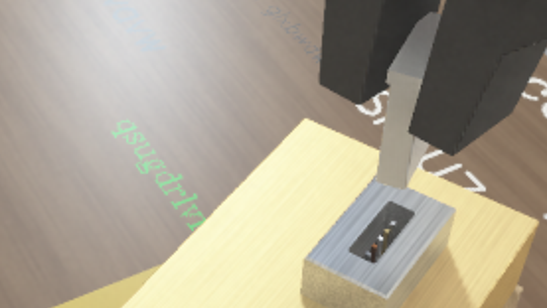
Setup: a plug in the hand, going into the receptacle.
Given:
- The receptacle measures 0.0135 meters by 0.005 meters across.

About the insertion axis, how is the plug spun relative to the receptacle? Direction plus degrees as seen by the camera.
CCW 9°
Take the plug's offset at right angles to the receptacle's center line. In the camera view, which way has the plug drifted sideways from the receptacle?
To the right
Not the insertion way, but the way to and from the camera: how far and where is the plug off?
0.7 mm too close to the camera
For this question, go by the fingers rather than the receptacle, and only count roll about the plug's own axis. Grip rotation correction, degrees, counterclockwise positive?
-16°
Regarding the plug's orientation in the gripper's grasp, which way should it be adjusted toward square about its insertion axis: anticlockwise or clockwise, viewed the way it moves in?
Clockwise
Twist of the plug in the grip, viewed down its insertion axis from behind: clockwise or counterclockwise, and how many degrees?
Counterclockwise 16°
